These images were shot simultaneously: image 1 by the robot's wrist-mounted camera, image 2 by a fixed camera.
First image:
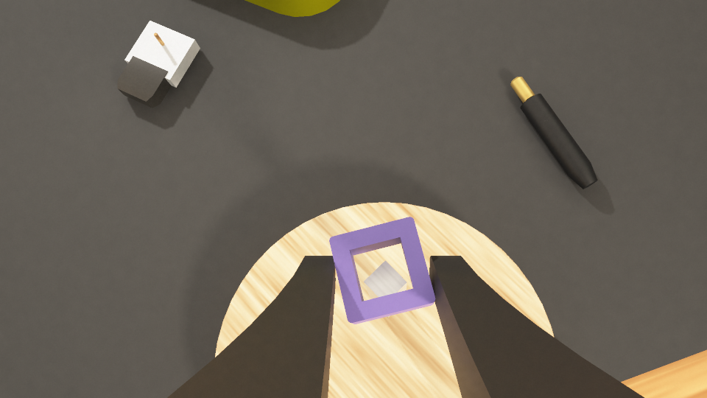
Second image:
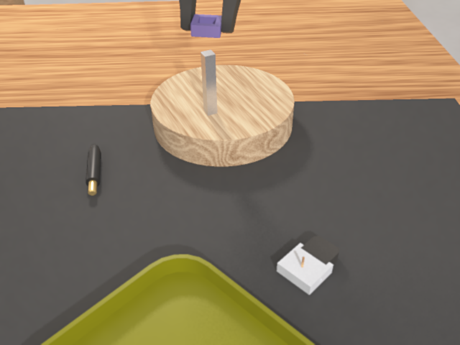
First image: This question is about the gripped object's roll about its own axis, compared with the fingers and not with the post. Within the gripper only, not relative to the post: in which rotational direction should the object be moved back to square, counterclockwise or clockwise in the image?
Clockwise
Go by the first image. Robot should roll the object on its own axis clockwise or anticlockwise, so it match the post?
anticlockwise
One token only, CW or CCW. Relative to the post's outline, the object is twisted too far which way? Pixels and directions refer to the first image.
CW
